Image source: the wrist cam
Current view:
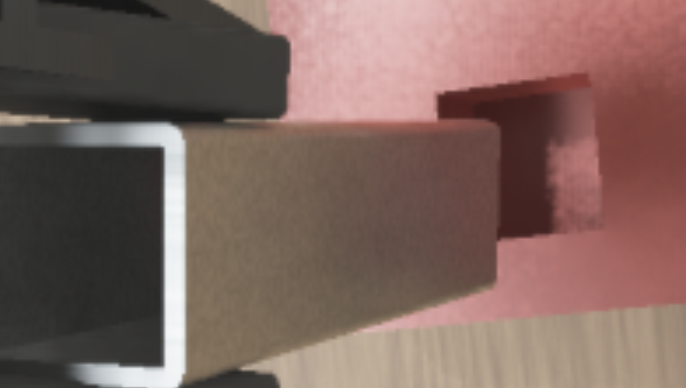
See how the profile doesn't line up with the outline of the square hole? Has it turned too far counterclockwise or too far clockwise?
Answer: clockwise
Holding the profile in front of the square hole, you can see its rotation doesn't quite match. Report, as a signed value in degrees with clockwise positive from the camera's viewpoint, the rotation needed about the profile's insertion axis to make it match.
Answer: -7.6 degrees
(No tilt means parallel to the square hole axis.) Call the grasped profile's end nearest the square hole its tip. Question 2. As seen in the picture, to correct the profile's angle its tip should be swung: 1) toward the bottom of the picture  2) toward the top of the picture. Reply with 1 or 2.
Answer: 1
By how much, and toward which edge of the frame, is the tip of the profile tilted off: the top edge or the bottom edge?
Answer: 2.5° toward the top edge
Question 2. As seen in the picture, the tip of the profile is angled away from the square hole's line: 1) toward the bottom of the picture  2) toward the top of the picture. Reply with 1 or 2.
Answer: 2
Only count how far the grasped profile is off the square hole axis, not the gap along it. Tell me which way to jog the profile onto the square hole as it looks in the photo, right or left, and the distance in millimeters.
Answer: Right, 3.5 millimeters
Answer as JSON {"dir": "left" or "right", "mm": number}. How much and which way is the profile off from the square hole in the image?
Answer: {"dir": "left", "mm": 3.5}
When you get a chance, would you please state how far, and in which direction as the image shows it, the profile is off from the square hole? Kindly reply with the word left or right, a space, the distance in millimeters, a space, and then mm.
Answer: left 3.5 mm
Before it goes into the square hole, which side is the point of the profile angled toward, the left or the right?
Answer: It's angled toward the right.
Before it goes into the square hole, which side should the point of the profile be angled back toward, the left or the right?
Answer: It should be angled back toward the left.
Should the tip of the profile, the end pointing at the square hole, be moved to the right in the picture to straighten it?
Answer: No
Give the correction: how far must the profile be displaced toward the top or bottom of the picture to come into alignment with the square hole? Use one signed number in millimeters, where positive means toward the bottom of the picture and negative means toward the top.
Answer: -4.7 mm
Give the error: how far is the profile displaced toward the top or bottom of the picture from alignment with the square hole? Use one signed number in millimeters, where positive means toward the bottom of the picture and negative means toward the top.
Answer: +4.7 mm
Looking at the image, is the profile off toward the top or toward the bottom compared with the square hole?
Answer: It's off toward the bottom of the image.
